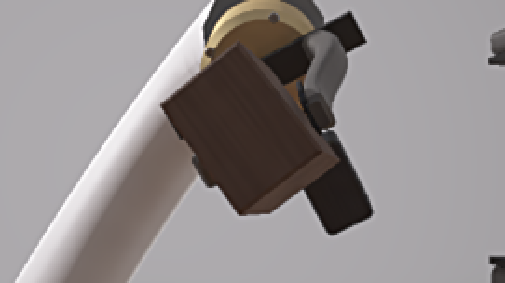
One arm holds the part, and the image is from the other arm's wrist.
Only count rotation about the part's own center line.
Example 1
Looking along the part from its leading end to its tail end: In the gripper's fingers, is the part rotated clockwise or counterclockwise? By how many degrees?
Counterclockwise, 10.9 degrees

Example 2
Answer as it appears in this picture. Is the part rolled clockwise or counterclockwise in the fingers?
Counterclockwise

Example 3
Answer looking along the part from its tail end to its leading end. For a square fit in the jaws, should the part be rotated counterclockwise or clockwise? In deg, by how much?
Counterclockwise, 10.9 degrees
